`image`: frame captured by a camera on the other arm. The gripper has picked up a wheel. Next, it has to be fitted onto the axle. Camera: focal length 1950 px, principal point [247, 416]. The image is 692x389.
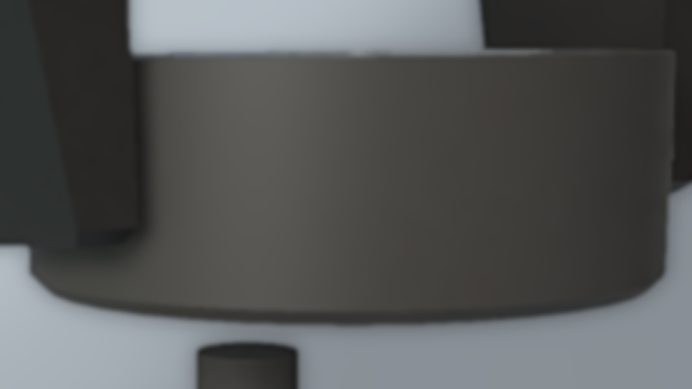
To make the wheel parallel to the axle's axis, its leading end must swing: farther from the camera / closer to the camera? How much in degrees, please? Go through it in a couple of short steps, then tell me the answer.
Leading end at [345, 282]
10 mm back along its center line: [345, 72]
If it were straight, that would be at [347, 72]
The difference has a component of 0.3 px farther from the camera
At about 1.16 px/mm, that's 0.3 / 1.16 = 0.3 mm
Its tail end leans asin(0.3 / 10) = 2° that way, so its leading end points closer to the camera
Answer: Farther, 2°
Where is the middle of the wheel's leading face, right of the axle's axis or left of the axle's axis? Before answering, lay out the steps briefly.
Leading end at [345, 282], axle at [247, 349]
Gap along the axis ≈ 3.3 mm
Pushed straight on, it lands at [344, 349]
Its miss has a component of 96.6 px right
Scale that way ≈ 20.6 px/mm
Offset = 96.6 / 20.6 = 4.7 mm
Answer: Right
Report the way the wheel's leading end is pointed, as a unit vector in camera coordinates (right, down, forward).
[0.01, 0.98, 0.20]
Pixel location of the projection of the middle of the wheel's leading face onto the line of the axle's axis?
[247, 283]
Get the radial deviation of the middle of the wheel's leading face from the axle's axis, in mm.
4.7 mm
